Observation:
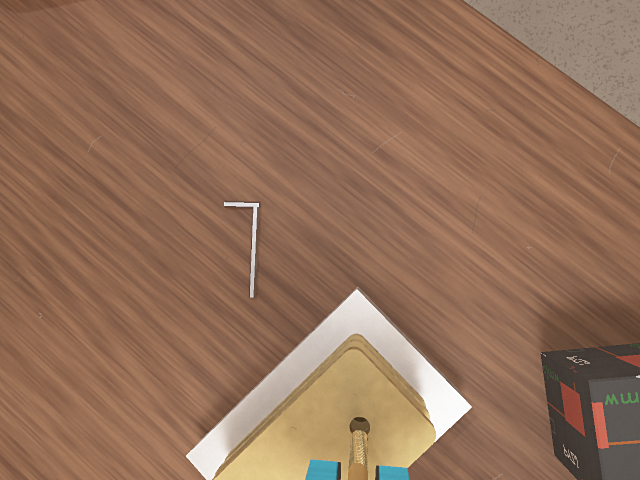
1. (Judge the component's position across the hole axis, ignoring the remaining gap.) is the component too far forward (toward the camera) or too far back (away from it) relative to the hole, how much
too far back, 3 mm
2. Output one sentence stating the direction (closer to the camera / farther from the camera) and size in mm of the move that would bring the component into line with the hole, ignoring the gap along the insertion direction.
Move it 3 mm closer to the camera.
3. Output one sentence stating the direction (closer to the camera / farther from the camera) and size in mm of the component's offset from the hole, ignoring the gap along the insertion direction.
The component is 3 mm farther from the camera.
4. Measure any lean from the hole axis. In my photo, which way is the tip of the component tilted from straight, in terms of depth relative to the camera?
Toward the camera
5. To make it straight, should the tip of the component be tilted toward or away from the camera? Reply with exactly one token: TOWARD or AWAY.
AWAY
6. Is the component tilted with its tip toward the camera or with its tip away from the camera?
It's tilted 2° with its tip toward the camera.
